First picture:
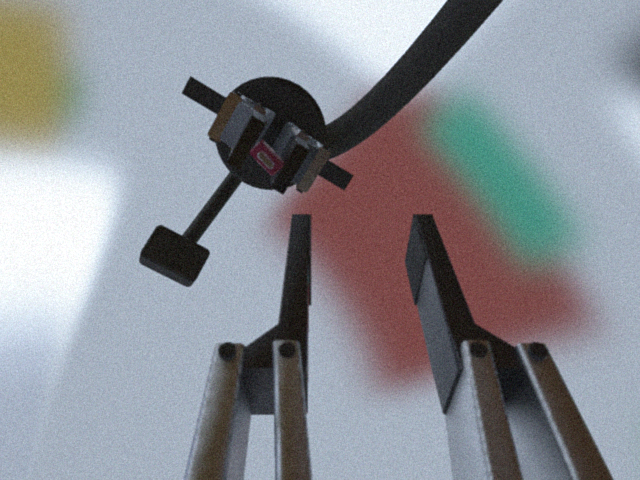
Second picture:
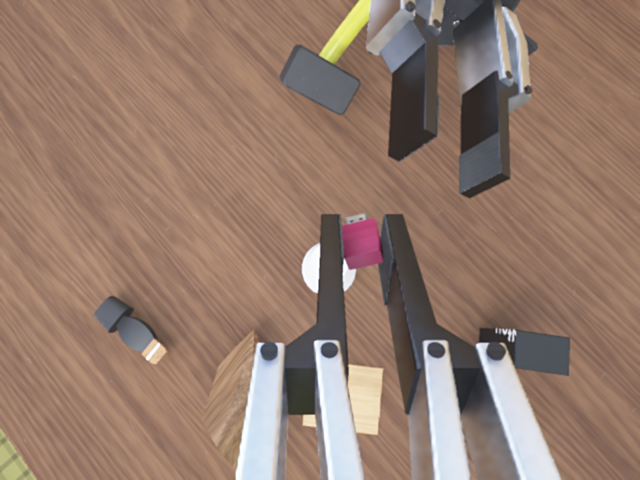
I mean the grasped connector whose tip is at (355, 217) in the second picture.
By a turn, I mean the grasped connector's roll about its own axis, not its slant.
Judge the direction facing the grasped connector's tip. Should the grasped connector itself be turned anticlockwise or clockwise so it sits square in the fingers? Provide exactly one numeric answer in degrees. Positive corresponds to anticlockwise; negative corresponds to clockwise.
16

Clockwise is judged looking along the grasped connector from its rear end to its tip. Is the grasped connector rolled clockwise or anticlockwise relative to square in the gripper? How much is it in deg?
16 degrees anticlockwise

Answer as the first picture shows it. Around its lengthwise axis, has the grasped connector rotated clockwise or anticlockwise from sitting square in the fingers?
Clockwise
